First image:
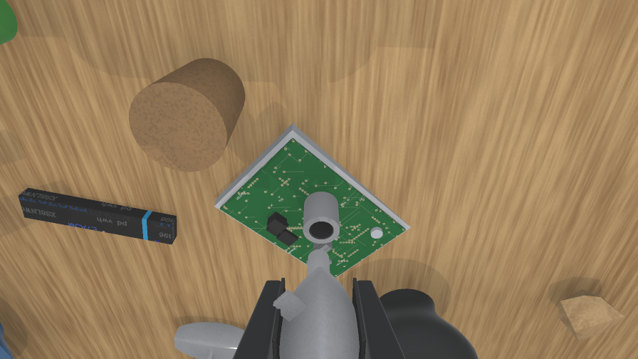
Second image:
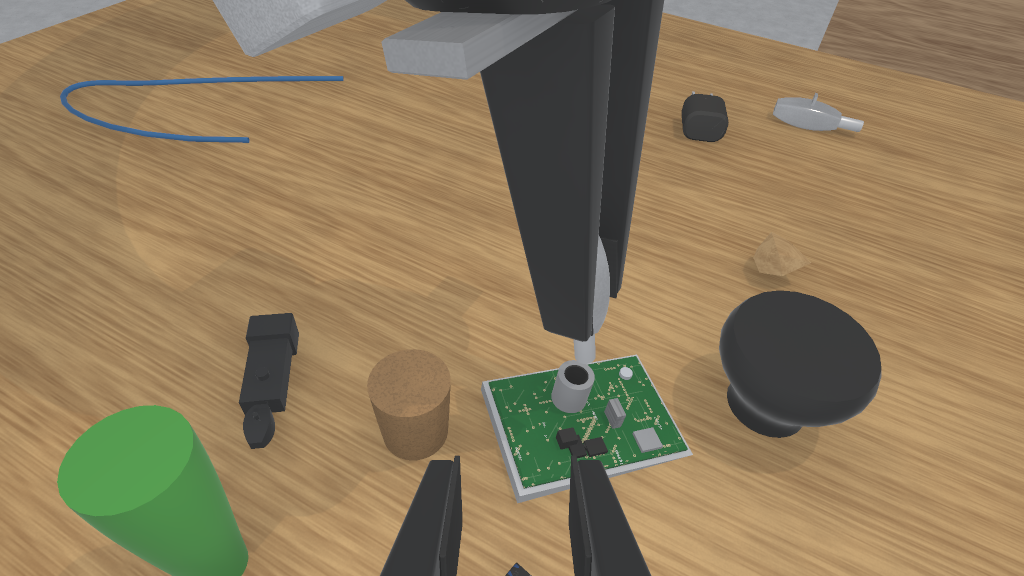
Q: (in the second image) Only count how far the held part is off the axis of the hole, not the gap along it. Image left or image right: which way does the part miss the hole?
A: Image right

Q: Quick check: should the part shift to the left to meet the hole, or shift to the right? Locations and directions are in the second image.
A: It should shift to the left.

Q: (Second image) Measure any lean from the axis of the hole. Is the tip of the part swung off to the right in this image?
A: Yes.

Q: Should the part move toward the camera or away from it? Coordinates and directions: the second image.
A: away
